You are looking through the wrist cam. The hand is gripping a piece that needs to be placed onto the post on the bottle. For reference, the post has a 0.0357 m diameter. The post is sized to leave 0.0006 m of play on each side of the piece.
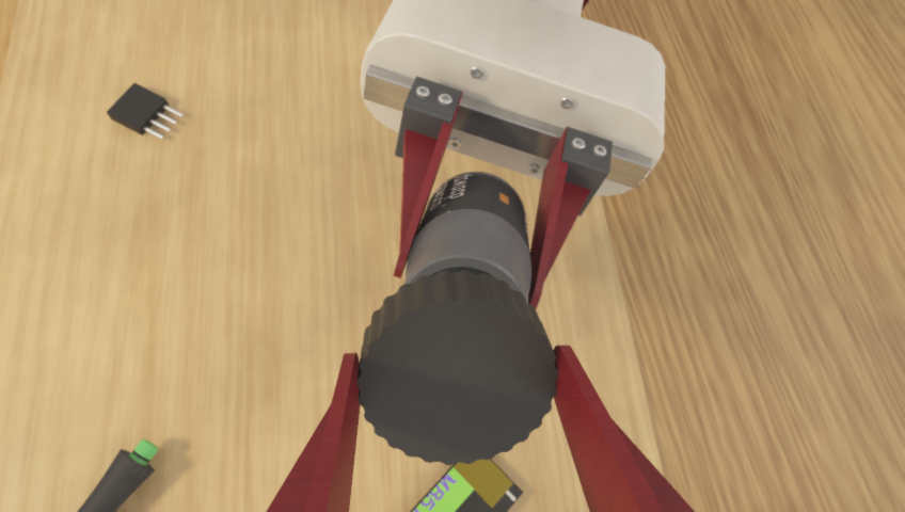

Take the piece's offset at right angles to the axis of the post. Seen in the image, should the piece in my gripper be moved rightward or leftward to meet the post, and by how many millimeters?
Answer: Rightward, 0.7 mm

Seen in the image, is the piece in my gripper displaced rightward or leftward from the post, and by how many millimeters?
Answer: Leftward, 0.7 mm

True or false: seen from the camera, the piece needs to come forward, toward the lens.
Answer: False

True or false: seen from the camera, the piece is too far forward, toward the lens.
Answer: True

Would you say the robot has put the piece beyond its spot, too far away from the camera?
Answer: No

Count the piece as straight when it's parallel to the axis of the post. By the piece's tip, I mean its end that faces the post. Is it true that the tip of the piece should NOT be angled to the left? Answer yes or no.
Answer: yes

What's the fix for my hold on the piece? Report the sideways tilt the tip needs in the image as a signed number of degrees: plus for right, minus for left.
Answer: 9°

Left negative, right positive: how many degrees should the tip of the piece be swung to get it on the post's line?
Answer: 9°
